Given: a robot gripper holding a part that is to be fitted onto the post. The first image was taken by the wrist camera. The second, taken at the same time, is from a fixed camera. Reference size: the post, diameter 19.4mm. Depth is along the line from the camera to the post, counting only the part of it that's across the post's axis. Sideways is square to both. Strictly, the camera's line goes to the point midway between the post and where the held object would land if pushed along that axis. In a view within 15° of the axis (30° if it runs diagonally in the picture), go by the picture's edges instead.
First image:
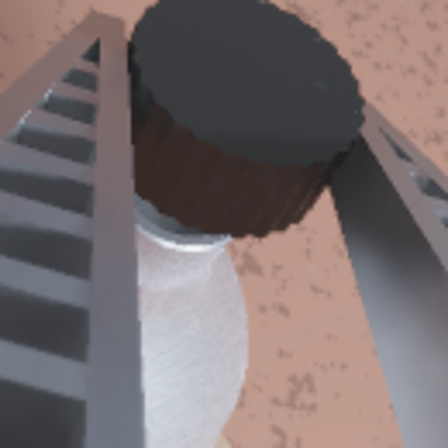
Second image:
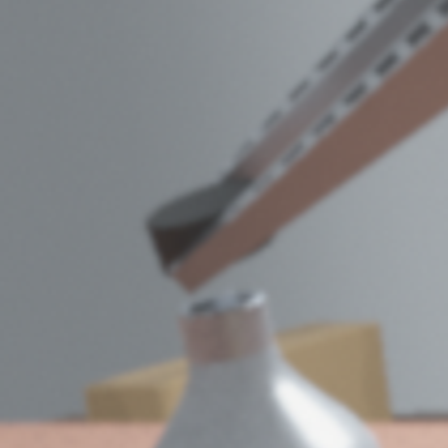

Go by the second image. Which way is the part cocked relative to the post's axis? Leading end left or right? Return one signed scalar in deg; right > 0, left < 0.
8
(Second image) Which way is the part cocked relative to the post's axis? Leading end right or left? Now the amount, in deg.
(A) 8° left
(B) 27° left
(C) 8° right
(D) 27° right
C
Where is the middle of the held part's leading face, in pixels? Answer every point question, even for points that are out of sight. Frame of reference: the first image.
(212, 144)
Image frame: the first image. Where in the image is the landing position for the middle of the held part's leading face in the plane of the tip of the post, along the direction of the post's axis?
(175, 191)
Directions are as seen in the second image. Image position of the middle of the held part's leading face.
(220, 252)
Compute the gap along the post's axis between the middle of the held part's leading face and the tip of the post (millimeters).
11 mm
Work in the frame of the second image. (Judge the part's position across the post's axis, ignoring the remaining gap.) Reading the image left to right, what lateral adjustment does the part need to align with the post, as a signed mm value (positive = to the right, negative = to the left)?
-2 mm
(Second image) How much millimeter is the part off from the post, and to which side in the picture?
2 mm to the right
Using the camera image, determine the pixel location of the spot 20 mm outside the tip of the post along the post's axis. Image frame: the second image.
(201, 212)
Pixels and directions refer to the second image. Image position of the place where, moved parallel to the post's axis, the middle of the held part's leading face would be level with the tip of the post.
(230, 300)
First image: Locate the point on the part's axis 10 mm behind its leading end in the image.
(244, 83)
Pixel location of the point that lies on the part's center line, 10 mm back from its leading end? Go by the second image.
(204, 210)
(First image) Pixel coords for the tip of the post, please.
(179, 176)
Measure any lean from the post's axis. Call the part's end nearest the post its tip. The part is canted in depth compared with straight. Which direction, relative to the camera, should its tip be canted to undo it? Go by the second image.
Toward the camera
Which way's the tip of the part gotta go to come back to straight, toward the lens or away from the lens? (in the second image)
Toward
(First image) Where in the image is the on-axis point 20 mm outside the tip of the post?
(251, 84)
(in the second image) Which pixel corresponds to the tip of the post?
(220, 302)
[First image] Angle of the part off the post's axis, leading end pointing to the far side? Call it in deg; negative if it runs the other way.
-6
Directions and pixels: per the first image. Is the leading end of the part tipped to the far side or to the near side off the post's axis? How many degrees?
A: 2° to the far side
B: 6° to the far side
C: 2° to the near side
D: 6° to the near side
D
